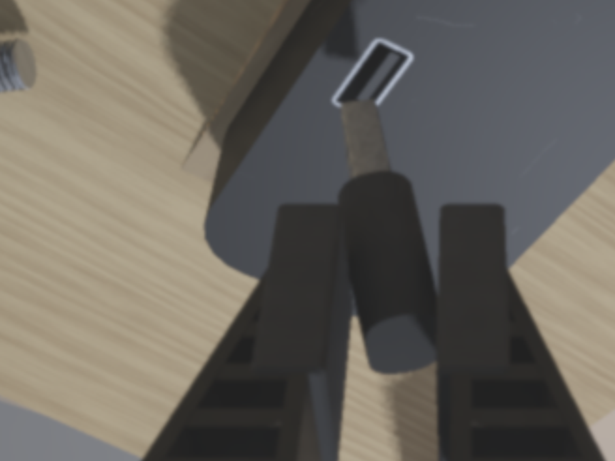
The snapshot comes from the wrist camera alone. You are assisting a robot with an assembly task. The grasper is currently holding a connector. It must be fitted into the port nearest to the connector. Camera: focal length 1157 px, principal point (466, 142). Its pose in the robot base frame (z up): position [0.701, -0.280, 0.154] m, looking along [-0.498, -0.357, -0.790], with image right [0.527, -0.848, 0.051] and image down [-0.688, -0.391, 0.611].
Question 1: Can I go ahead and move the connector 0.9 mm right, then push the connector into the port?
Not yet. Tilt the connector's rear end 13° left and 7° towards the camera, pivoting on its leading end. Roll it 32° clockwise, as seen from its rear end. Then make that move, and guide it straight in.
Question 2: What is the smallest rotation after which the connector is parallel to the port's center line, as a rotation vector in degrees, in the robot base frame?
[-15, 1, -1]
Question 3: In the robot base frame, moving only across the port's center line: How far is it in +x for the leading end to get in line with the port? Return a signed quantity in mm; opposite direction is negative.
0.6
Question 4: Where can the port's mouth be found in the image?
(371, 78)
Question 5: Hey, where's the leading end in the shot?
(360, 129)
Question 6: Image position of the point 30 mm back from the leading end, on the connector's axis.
(401, 330)
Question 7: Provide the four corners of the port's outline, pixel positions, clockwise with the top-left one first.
(378, 39), (411, 55), (366, 115), (334, 101)
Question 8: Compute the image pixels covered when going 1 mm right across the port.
7.4
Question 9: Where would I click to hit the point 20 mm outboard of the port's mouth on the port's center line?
(362, 182)
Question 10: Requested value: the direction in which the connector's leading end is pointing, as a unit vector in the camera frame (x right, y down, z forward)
[-0.21, -0.76, 0.61]
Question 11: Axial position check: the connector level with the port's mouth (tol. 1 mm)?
no
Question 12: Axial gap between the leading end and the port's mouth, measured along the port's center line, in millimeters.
10.2 mm
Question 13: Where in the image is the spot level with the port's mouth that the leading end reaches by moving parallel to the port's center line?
(365, 79)
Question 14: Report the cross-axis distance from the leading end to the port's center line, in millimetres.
0.9 mm
